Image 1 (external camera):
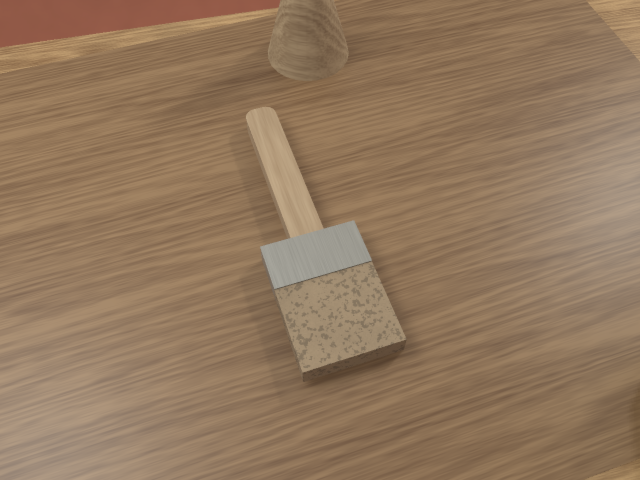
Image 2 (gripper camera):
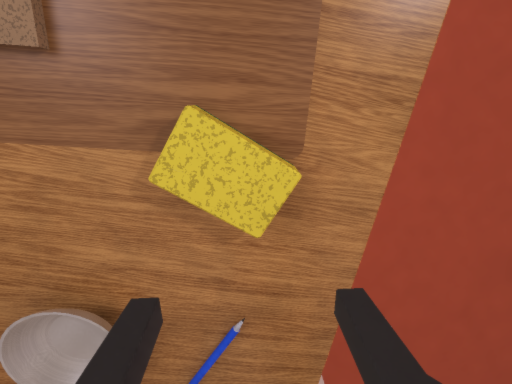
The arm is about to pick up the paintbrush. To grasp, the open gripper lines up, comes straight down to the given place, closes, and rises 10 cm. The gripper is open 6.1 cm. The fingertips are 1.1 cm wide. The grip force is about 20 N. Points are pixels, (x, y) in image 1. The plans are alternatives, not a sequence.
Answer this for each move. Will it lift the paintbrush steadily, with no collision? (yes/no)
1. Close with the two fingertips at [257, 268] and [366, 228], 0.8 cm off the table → yes
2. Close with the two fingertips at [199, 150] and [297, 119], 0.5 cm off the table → yes
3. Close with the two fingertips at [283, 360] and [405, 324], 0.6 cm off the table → yes
